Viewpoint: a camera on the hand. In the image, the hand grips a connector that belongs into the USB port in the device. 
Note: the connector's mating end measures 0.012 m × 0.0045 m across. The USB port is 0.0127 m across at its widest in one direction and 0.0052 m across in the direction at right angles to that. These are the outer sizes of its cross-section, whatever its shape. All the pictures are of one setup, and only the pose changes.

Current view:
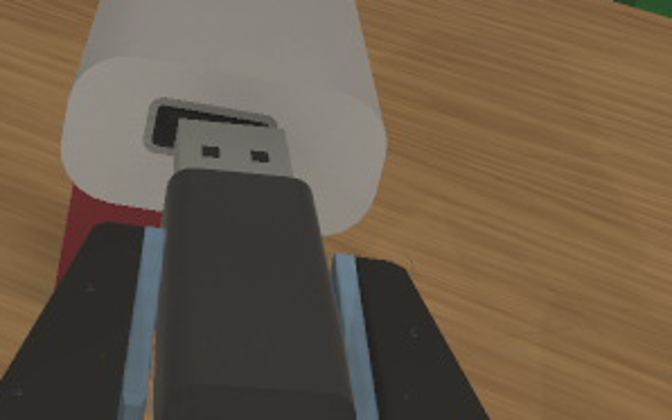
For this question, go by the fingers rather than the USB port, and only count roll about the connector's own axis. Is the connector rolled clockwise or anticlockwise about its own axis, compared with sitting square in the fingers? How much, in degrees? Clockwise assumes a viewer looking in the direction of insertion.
0°

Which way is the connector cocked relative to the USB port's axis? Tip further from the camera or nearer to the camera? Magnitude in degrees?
3° further

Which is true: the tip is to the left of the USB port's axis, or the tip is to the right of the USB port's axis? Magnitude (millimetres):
2 mm right

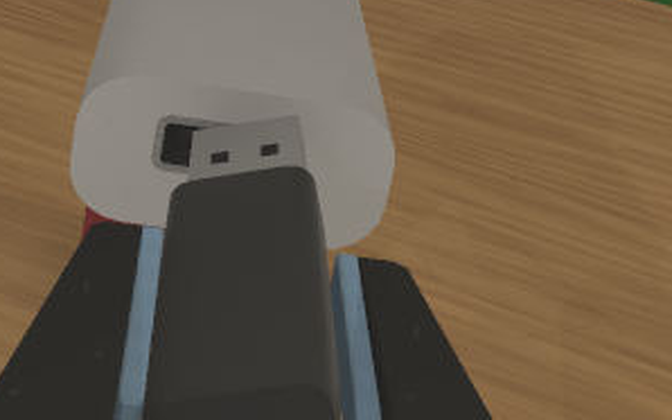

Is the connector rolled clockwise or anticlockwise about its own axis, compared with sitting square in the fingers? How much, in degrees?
20° anticlockwise

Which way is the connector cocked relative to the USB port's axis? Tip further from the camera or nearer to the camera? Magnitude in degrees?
2° further

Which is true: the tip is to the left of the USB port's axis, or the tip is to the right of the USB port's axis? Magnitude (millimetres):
3 mm right

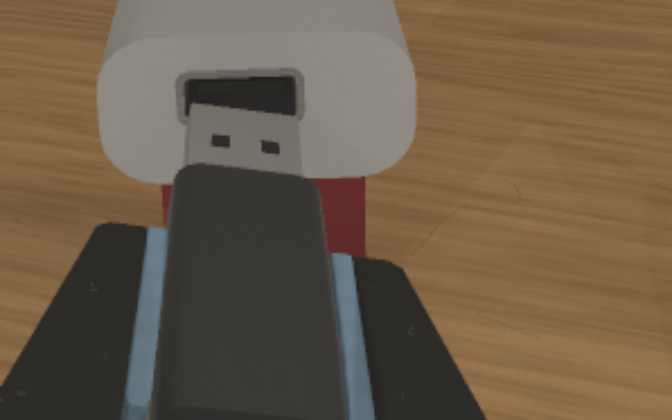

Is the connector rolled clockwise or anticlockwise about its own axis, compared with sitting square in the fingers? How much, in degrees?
0°

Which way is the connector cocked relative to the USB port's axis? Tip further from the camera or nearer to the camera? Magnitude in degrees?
2° nearer

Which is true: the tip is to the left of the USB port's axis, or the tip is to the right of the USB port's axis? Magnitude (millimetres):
0 mm

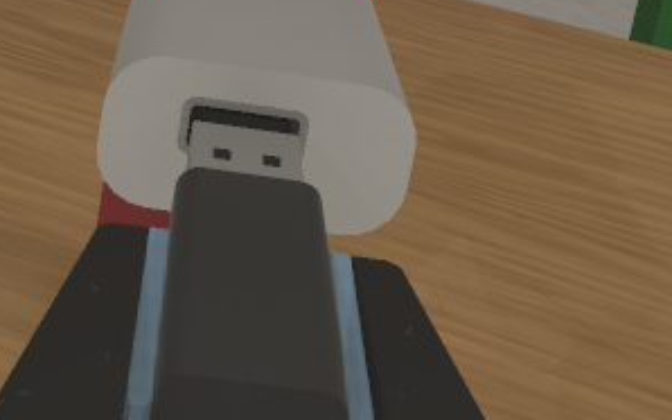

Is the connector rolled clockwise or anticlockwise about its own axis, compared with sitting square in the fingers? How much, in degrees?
0°

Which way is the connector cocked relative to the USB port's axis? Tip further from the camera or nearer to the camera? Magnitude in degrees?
0°

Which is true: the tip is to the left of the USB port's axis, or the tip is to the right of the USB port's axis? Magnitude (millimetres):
0 mm

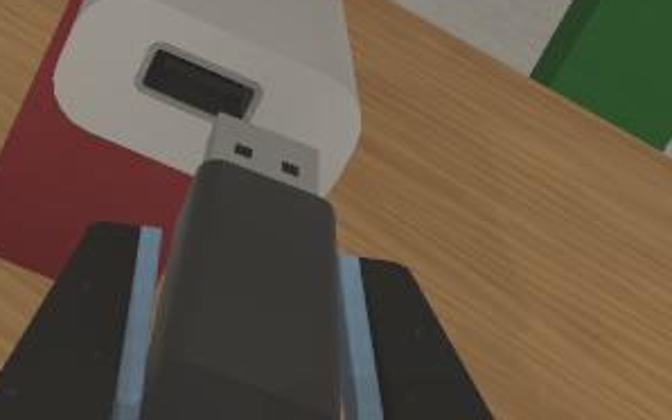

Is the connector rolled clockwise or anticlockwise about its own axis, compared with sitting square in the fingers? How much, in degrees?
11° clockwise

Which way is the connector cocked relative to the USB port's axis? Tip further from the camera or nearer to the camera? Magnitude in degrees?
3° further

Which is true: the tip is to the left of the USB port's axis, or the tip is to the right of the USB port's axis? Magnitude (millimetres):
8 mm right

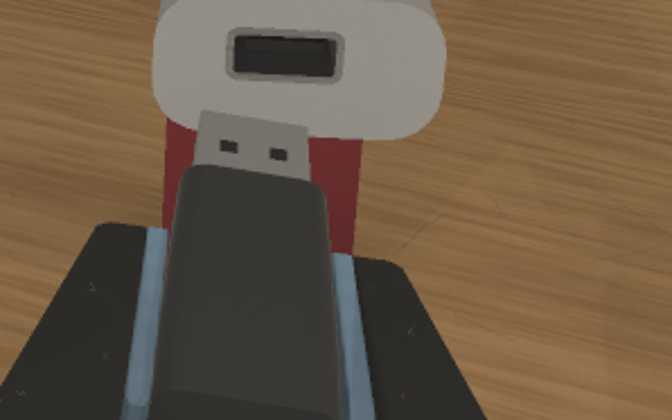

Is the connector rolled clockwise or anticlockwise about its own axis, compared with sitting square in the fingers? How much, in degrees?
0°

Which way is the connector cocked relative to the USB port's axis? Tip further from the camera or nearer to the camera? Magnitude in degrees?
1° nearer

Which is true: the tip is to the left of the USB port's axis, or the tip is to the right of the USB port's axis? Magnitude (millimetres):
4 mm left

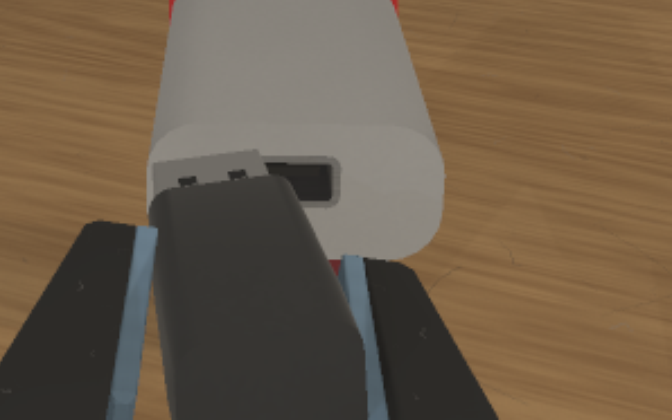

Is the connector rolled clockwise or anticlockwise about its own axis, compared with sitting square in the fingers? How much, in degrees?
12° anticlockwise

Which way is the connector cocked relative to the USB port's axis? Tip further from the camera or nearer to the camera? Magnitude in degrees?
14° further

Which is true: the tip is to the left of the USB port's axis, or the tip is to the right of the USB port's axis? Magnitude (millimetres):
9 mm left

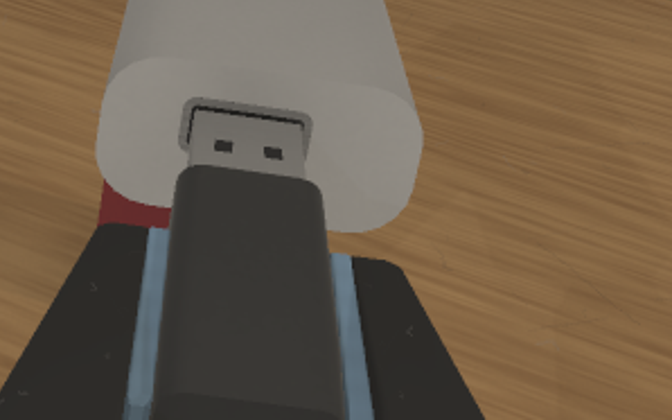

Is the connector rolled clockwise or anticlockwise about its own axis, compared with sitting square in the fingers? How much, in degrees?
0°

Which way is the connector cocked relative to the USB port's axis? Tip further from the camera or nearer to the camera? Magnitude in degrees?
0°

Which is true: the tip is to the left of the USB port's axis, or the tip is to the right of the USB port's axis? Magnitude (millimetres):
0 mm
